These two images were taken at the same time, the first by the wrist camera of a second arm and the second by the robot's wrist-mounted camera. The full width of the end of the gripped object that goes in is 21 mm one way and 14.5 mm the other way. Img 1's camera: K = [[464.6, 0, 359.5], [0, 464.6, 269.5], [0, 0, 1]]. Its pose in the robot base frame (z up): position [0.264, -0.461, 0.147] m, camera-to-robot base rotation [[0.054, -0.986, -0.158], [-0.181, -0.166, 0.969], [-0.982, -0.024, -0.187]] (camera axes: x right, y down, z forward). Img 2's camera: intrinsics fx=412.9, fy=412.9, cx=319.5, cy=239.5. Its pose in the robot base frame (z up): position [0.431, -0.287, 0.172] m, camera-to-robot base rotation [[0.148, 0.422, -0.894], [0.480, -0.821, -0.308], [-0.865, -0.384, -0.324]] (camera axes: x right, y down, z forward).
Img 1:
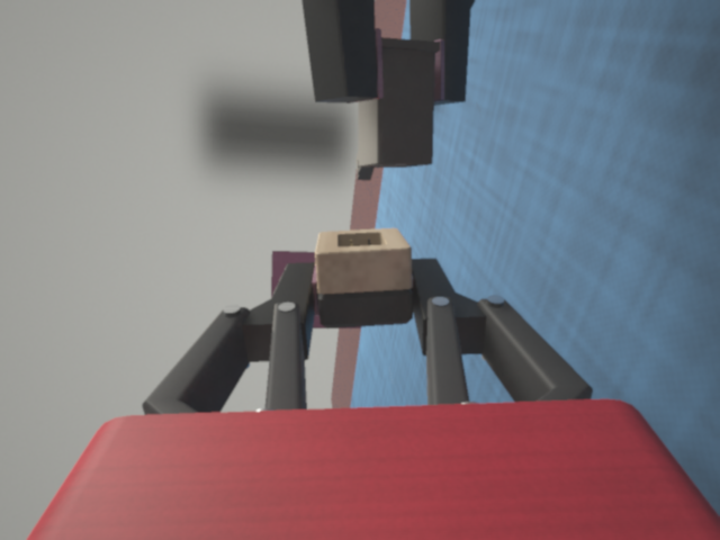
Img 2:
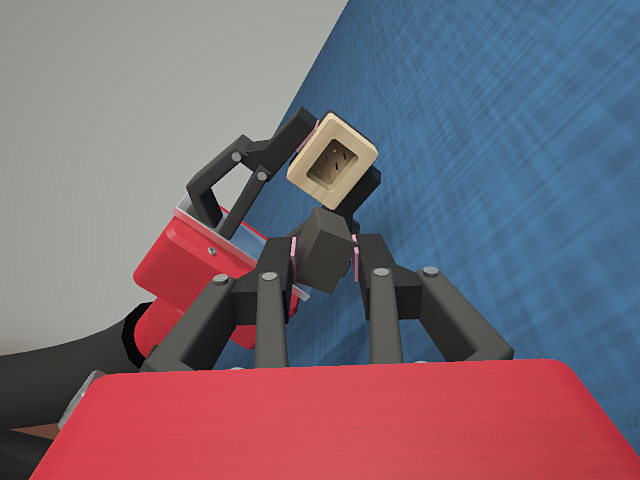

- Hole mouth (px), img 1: [360, 238]
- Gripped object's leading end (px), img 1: [393, 166]
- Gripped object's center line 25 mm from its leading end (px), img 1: [394, 66]
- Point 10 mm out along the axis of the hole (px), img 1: [359, 208]
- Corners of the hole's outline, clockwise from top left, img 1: [337, 234], [381, 231], [387, 244], [337, 247]
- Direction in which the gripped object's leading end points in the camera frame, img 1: [0.00, 0.98, 0.18]
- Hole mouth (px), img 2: [332, 166]
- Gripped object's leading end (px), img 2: [319, 232]
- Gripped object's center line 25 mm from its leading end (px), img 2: [325, 259]
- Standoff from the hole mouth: 23.5 mm
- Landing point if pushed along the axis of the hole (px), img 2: [319, 211]
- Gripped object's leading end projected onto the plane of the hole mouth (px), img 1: [395, 251]
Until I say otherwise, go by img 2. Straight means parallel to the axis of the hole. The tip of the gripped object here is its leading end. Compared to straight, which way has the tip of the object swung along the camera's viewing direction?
Away from the camera
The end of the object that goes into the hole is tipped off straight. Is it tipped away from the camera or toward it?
away
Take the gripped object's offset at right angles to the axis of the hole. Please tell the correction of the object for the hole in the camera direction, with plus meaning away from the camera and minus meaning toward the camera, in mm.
-21.8 mm
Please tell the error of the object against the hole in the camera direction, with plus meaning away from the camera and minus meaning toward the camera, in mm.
+21.8 mm
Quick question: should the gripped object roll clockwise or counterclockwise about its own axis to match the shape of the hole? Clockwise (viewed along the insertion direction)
Clockwise
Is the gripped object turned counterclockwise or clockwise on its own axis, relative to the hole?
Counterclockwise
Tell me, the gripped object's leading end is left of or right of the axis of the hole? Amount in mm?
Left, 7.0 mm
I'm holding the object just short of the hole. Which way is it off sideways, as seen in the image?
Left.
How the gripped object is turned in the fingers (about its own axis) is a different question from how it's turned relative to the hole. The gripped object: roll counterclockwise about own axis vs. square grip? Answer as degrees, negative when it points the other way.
-27
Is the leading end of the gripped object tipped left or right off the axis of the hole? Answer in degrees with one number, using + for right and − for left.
-5
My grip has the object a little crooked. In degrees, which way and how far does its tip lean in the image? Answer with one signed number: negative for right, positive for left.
5°
